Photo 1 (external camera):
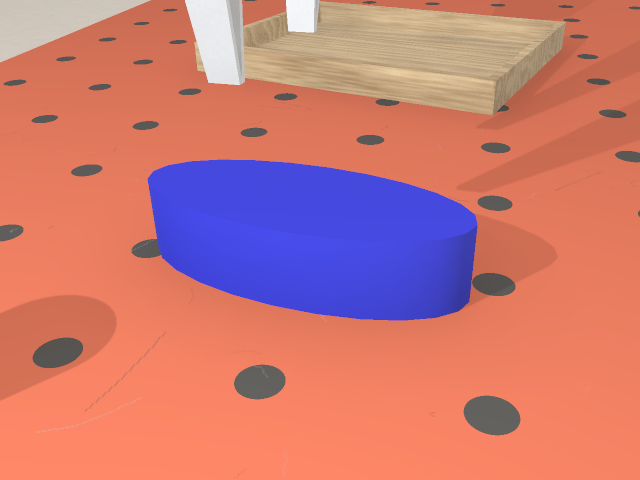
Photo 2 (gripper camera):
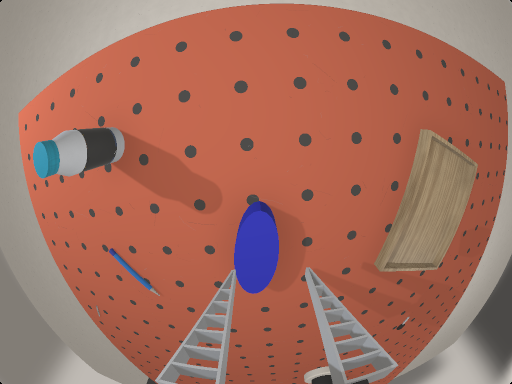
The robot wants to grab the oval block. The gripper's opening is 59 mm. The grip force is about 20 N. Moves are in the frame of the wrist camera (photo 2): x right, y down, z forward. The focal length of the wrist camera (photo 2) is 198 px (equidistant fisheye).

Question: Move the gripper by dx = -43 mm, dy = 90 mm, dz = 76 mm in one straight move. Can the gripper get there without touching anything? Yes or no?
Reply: Yes

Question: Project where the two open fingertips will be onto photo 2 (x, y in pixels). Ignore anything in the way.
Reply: [211, 308] and [255, 310]

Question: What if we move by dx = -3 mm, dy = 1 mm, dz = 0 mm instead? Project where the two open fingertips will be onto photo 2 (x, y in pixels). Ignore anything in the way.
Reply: [232, 275] and [301, 273]

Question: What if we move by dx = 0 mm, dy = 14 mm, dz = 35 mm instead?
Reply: [239, 272] and [296, 270]
